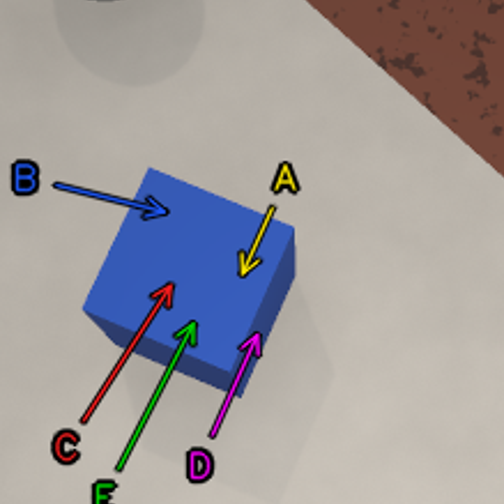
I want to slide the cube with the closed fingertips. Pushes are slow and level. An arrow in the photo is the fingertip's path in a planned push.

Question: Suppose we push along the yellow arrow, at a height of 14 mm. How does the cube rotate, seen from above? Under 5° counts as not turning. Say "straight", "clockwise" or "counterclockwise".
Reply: clockwise
